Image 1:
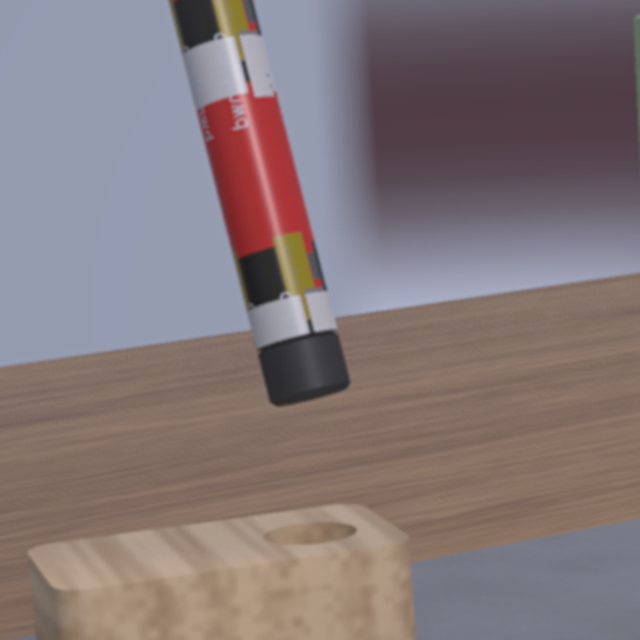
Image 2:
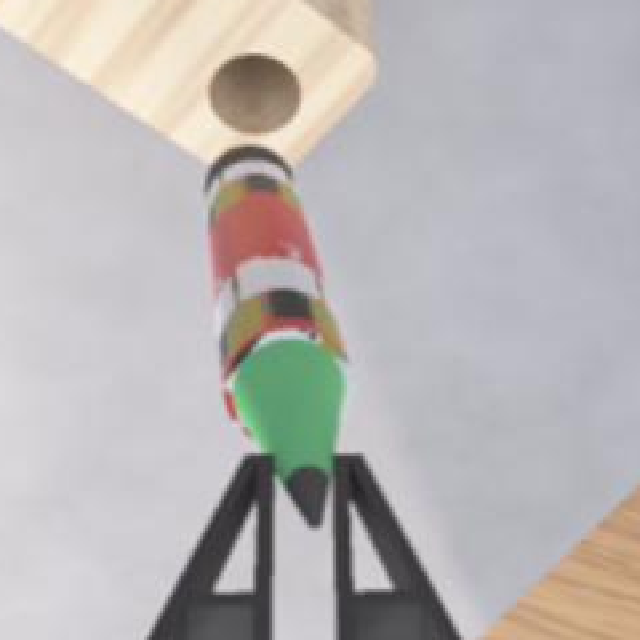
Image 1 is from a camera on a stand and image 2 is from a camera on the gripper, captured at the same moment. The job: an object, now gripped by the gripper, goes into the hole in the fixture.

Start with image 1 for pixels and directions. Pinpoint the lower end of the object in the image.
(311, 397)
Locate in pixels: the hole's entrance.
(310, 533)
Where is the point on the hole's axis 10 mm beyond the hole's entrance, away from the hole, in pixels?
(306, 481)
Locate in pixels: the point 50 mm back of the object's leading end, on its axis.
(246, 141)
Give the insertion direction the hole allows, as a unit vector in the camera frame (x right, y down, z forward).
[0.06, 0.99, 0.15]
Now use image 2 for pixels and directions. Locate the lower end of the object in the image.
(249, 185)
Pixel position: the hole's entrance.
(254, 95)
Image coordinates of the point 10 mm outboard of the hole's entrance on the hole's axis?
(253, 123)
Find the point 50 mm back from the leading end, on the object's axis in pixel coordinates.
(269, 291)
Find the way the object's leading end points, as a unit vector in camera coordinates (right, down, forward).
[-0.12, -0.37, 0.92]
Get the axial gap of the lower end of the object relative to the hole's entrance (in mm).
26 mm
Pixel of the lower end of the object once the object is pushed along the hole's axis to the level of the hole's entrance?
(253, 108)
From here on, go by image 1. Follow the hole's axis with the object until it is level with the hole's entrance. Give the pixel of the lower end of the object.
(321, 534)
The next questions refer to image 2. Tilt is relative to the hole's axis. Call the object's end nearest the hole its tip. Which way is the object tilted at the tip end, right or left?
Left
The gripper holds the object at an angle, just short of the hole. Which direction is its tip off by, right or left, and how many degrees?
Left, 4 degrees
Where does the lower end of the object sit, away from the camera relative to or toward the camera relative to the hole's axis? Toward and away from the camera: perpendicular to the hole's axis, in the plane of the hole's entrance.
Away
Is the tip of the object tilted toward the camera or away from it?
away
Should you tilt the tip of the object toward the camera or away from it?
toward
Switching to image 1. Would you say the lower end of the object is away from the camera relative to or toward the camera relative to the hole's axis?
Toward
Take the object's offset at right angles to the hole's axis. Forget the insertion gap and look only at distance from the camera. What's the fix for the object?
Move it away from the camera.
